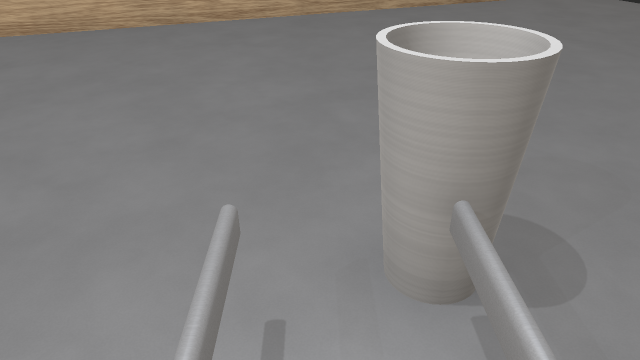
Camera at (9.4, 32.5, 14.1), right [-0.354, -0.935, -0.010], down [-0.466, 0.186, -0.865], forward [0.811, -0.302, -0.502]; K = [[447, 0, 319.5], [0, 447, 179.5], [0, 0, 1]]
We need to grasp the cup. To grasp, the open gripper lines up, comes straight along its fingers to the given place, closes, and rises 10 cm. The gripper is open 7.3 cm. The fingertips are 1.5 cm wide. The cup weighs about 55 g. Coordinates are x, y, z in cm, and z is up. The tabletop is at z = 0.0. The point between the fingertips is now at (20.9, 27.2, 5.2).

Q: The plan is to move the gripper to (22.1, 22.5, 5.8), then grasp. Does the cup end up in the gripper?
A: Yes.

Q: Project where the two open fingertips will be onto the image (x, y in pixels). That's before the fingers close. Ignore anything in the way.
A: (352, 165) and (538, 162)

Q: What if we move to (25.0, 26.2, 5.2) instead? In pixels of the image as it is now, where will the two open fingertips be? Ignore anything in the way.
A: (244, 163) and (415, 161)

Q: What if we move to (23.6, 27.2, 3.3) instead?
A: (230, 223) and (406, 220)

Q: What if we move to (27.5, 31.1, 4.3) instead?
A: (125, 175) and (288, 172)

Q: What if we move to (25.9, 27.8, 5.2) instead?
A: (202, 161) and (371, 158)

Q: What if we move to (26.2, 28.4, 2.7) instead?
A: (196, 208) and (355, 206)
